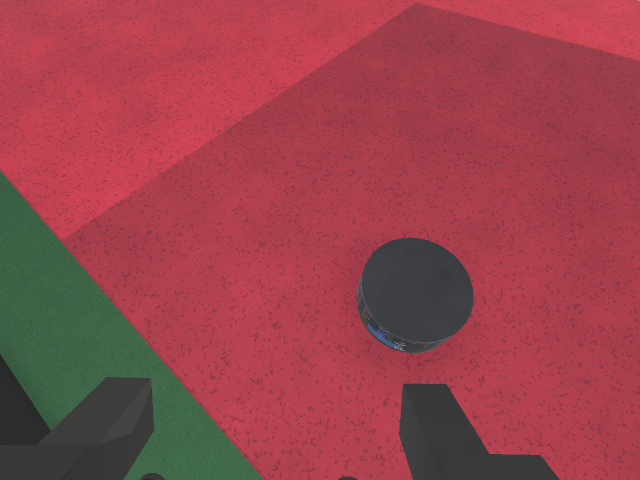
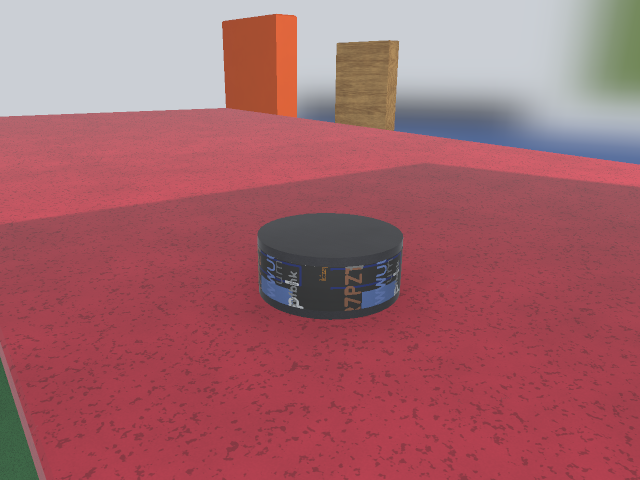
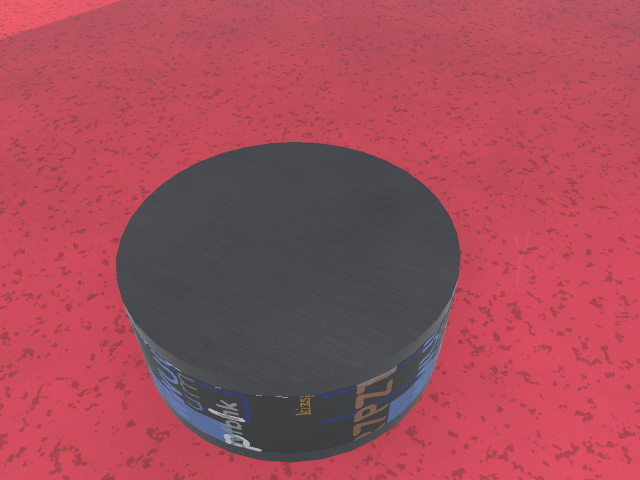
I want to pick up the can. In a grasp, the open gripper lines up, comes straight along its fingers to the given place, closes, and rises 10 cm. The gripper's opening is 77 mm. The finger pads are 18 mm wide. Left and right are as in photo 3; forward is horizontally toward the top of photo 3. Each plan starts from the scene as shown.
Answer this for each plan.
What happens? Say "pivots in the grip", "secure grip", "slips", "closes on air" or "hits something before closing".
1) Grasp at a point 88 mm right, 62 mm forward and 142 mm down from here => slips
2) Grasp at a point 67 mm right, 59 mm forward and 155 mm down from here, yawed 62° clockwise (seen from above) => hits something before closing
